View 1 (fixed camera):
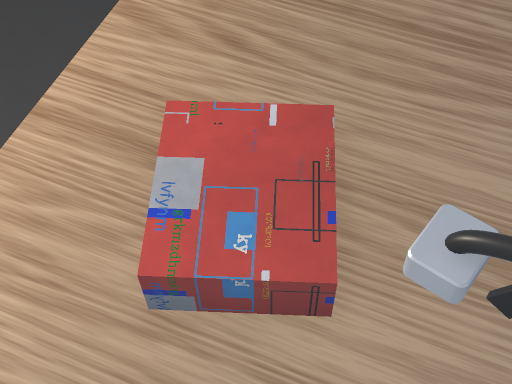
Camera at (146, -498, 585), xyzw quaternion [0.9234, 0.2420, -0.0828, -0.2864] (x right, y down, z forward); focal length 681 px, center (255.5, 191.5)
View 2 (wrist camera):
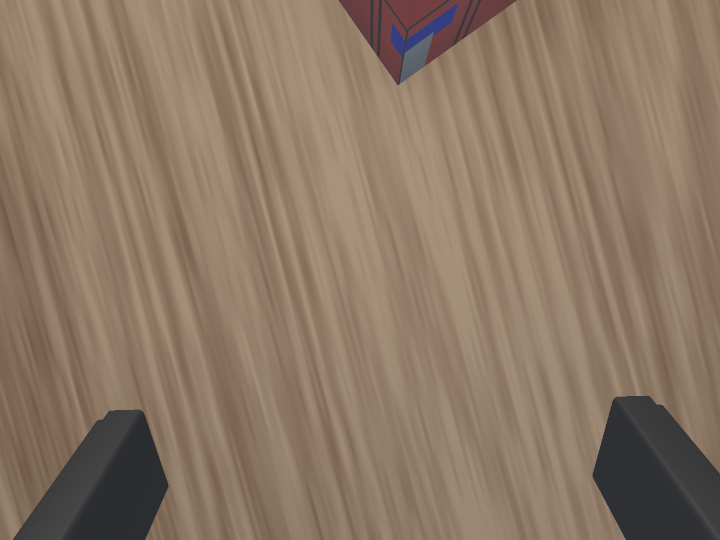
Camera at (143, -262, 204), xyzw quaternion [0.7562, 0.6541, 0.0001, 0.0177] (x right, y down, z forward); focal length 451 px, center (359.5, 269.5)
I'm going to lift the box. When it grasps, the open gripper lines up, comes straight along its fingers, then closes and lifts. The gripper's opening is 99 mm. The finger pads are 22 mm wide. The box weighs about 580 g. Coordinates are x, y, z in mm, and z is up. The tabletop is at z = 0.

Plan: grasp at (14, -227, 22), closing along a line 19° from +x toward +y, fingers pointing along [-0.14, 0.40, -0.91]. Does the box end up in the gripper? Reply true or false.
false

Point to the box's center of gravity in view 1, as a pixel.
(244, 203)
